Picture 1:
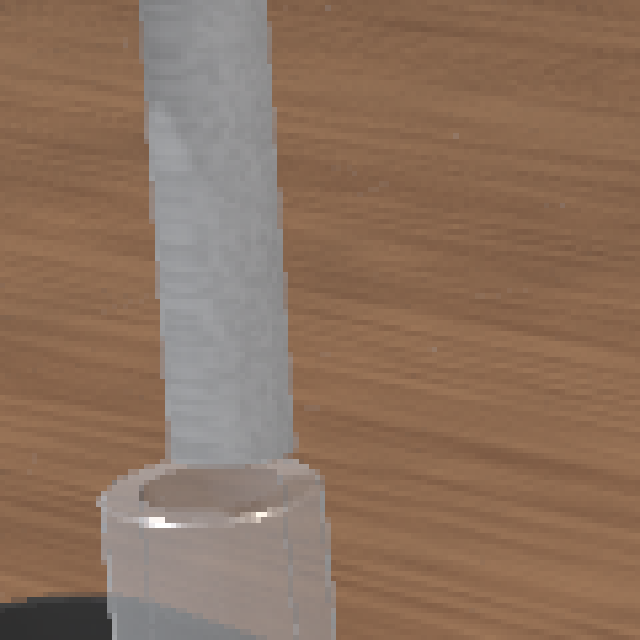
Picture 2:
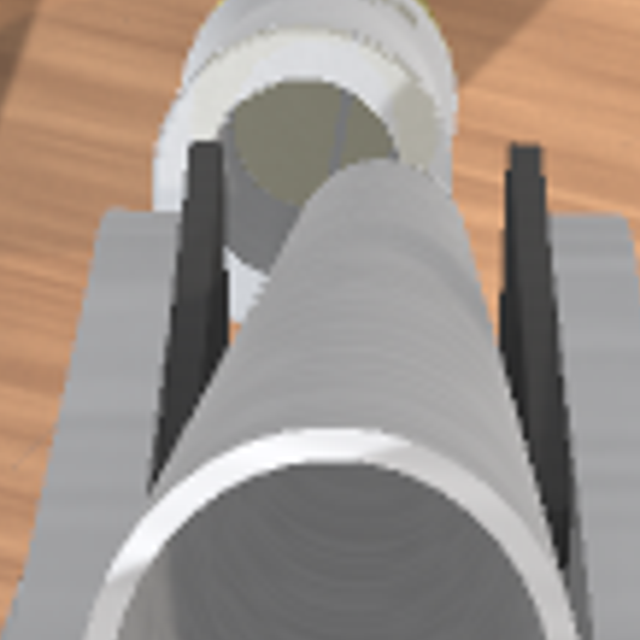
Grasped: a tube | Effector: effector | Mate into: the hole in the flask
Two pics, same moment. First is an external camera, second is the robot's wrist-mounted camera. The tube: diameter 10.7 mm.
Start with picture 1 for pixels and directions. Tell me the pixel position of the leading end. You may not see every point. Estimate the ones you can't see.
(232, 452)

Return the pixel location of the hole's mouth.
(210, 487)

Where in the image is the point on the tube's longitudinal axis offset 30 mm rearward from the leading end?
(209, 100)

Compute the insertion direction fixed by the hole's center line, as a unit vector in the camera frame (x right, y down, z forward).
[0.09, 0.98, 0.17]

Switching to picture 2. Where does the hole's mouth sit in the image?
(302, 180)

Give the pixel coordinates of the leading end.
(381, 250)

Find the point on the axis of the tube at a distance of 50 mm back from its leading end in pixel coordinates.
(366, 382)

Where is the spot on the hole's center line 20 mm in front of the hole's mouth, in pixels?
(291, 233)

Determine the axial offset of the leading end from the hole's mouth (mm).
5 mm

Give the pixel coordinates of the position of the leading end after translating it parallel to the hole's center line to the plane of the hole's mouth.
(380, 237)

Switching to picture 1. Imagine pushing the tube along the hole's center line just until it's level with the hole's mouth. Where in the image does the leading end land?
(237, 504)

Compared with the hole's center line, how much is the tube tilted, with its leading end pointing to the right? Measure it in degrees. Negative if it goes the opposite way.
-1

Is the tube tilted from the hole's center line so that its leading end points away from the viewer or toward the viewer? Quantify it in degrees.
toward, 4 degrees

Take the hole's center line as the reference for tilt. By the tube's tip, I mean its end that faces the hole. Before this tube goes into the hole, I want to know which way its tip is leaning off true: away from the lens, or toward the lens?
Toward the lens

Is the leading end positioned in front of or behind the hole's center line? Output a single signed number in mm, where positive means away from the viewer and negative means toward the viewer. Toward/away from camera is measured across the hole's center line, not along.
-6
